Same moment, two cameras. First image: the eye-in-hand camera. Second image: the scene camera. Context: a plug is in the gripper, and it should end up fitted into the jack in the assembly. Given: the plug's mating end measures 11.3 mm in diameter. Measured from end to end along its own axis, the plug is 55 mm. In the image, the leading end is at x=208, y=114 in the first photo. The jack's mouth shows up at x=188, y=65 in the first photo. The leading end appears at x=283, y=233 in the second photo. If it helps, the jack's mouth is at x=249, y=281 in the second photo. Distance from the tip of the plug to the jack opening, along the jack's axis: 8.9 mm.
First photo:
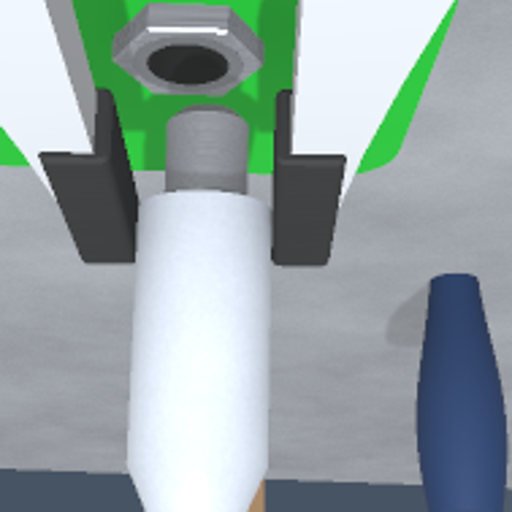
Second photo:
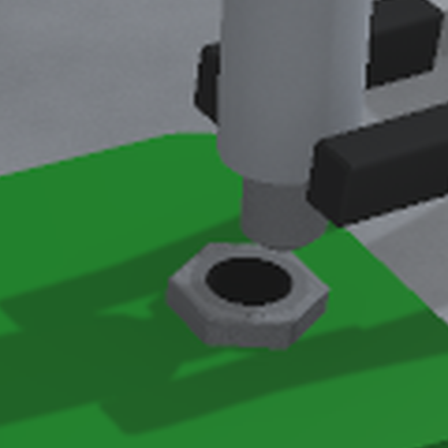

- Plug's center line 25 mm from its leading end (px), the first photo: x=202, y=289
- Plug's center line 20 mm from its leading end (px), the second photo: x=290, y=104
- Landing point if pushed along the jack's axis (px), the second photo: x=274, y=289
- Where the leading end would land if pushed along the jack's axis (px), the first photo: x=209, y=58
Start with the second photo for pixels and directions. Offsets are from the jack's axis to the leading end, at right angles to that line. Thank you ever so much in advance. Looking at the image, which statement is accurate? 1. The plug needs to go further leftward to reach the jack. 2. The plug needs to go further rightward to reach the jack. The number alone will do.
1
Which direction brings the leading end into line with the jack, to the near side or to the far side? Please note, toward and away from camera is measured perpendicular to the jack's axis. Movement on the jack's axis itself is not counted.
Far side
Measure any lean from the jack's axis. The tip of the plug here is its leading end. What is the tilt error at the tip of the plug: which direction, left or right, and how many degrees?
Right, 5°
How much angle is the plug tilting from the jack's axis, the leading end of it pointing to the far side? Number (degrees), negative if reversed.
3
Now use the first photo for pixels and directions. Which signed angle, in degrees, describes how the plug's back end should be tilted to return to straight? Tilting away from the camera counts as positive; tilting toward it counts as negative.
-6°
